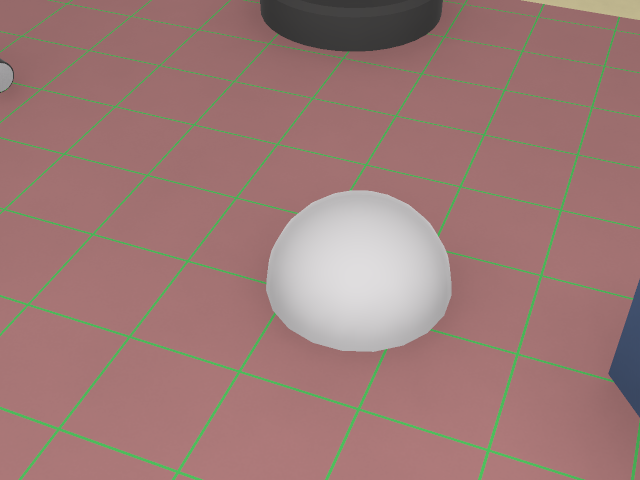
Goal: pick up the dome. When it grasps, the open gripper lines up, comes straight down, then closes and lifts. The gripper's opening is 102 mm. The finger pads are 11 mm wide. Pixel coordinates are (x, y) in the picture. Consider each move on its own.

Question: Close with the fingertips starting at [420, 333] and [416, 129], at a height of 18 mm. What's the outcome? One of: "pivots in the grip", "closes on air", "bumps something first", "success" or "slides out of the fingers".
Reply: slides out of the fingers

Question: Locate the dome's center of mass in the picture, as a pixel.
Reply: [359, 256]

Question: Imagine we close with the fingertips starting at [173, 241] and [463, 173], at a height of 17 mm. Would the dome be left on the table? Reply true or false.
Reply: true
